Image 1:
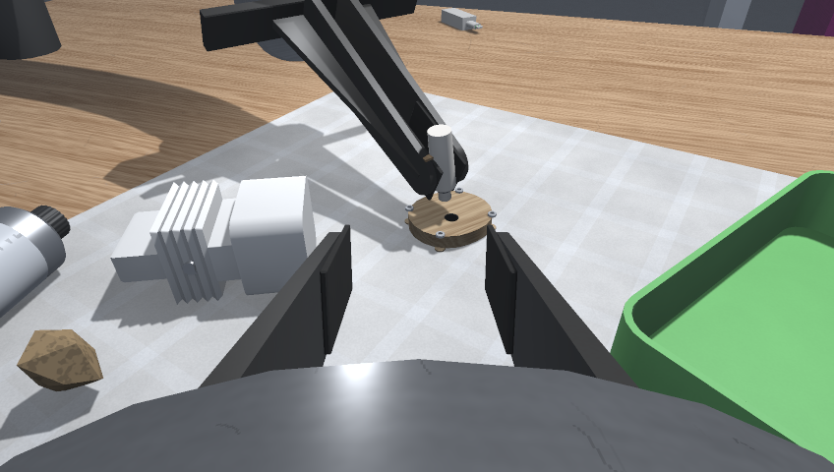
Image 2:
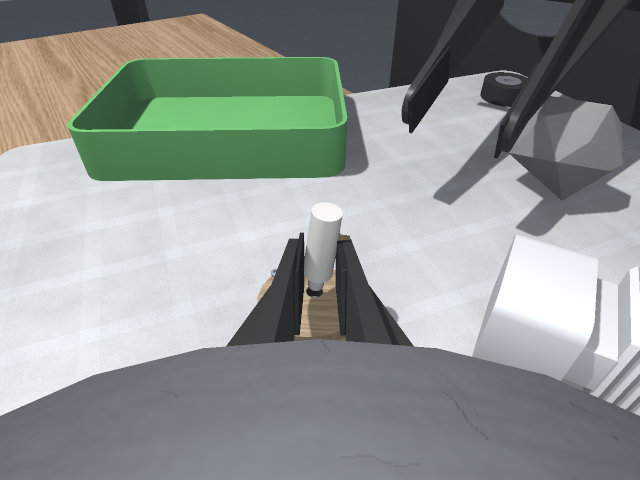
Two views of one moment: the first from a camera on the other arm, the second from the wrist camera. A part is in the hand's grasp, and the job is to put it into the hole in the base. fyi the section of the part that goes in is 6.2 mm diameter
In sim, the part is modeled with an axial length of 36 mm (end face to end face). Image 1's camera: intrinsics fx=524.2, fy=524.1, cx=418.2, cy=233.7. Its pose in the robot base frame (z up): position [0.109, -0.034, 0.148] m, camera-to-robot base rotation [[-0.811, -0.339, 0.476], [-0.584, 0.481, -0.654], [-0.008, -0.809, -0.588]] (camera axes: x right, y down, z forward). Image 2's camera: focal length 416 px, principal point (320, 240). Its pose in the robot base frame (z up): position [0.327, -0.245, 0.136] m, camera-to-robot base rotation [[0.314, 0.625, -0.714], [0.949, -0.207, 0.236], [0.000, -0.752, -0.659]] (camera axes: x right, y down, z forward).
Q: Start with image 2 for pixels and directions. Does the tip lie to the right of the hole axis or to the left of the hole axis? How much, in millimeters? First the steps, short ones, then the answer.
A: Tip at (315, 285), hole at (314, 291)
Gap along the axis ≈ 8.7 mm
Pushed straight in, it lands at (315, 300)
Its miss has a component of 1.0 px to the right
Scale that way ≈ 2.46 px/mm
Offset = 1.0 / 2.46 = 0.4 mm
Answer: 0.4 mm right

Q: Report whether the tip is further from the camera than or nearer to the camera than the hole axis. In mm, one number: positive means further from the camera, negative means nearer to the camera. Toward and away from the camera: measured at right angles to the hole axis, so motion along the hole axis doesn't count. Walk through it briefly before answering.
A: Image 2: tip at (315, 285), hole at (314, 291)
Image 1: tip at (444, 198), hole at (451, 217)
Let g be the gap along the axis, d the offset away from image 2's camera, and s the offset to the right in image 2
s ≈ 0.4 mm
In image 2 it looks 2.3 mm out along the axis: 0.67 g + 0.75 d = 2.3
In image 1 it looks 9.1 mm out along the axis: 0.83 g - 0.42 d - 0.37 s = 9.1
Solving: g = 8.7 mm, d = -4.7 mm
Answer: -4.7

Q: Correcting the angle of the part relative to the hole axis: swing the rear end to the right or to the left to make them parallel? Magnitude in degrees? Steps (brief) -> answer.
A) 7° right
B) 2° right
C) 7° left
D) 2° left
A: Tip at (315, 285)
30 mm back along its center line: (325, 225)
If it were straight, that would be at (315, 225)
The difference has a component of 10.0 px to the right
At about 2.94 px/mm, that's 10.0 / 2.94 = 3.4 mm
Its rear end leans asin(3.4 / 30) = 7° that way, so its tip points to the left
Answer: C
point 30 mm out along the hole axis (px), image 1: (453, 161)
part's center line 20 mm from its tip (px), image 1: (441, 162)
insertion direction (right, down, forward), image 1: [0.01, 0.81, 0.59]
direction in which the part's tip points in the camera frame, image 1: [0.10, 0.76, 0.64]
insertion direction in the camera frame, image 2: [0.00, 0.75, 0.66]
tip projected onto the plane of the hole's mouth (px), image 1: (444, 213)
